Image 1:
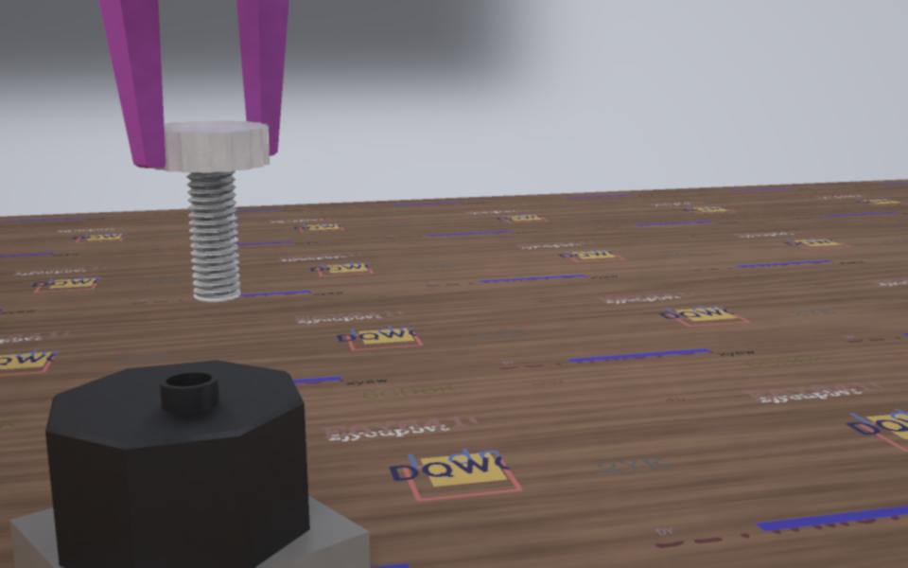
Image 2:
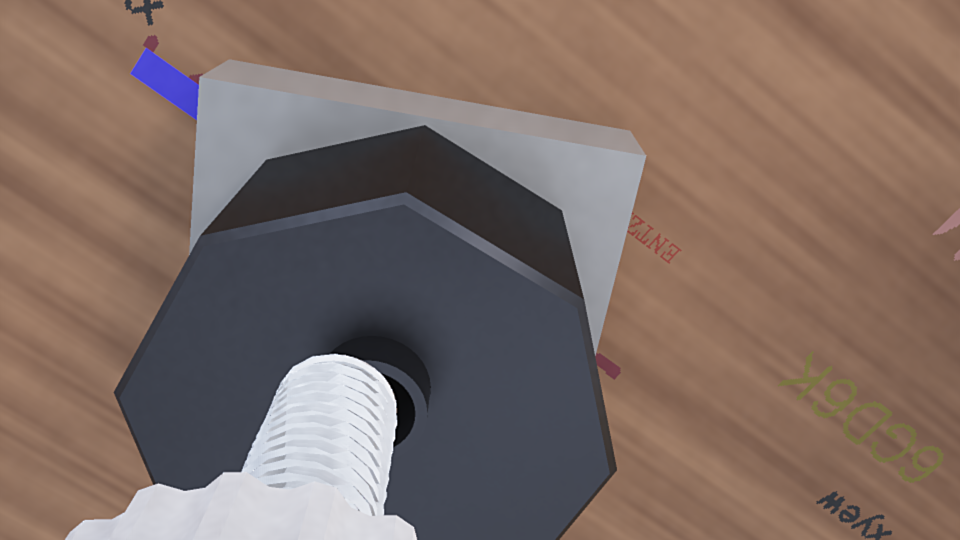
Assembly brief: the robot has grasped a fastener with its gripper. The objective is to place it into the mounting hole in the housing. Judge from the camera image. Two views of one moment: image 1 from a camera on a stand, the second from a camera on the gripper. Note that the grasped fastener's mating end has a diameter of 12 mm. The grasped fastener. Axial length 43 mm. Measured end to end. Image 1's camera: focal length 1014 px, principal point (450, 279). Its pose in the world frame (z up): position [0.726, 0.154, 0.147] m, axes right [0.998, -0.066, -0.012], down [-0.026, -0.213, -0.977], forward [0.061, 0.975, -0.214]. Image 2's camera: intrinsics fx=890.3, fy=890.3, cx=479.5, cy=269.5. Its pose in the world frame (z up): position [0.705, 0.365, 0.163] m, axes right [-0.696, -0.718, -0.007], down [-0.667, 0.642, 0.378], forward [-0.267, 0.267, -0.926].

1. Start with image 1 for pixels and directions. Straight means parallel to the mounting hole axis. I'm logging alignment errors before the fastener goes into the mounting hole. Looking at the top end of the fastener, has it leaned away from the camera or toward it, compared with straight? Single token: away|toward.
toward

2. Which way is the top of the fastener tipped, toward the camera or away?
toward

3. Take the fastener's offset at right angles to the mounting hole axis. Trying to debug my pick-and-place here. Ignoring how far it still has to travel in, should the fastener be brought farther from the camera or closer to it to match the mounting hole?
Farther

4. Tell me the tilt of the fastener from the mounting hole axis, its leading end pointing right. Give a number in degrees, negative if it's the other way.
0
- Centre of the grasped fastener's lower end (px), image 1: (217, 296)
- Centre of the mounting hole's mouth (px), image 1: (188, 379)
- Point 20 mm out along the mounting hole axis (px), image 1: (183, 307)
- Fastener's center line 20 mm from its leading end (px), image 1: (213, 218)
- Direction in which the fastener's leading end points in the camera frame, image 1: [-0.01, 0.97, 0.25]
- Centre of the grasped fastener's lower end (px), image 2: (336, 407)
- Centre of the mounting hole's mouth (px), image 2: (368, 412)
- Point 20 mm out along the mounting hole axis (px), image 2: (345, 509)
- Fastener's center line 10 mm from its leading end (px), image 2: (320, 464)
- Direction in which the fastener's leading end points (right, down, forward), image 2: [-0.01, -0.34, 0.94]
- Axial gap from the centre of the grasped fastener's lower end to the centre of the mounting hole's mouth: 25 mm
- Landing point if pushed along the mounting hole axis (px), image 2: (368, 299)
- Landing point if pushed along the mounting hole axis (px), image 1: (223, 392)

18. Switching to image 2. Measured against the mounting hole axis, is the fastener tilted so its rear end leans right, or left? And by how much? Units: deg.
0°

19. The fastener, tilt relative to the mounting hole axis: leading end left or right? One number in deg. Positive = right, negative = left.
0
